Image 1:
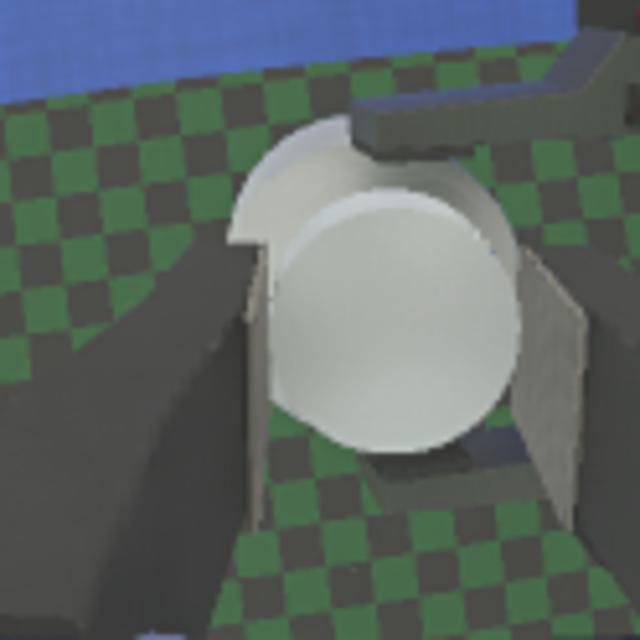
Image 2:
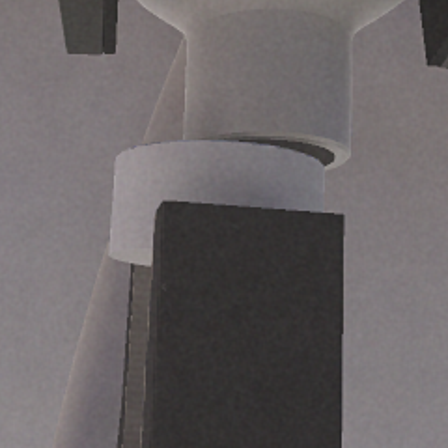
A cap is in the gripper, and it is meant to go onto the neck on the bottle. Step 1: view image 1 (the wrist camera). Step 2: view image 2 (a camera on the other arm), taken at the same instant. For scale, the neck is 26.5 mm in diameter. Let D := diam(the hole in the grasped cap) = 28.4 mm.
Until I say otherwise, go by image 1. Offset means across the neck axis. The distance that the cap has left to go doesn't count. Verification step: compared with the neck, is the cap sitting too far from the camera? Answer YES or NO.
NO
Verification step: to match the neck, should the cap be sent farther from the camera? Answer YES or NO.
YES
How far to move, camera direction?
7 mm away from the camera.
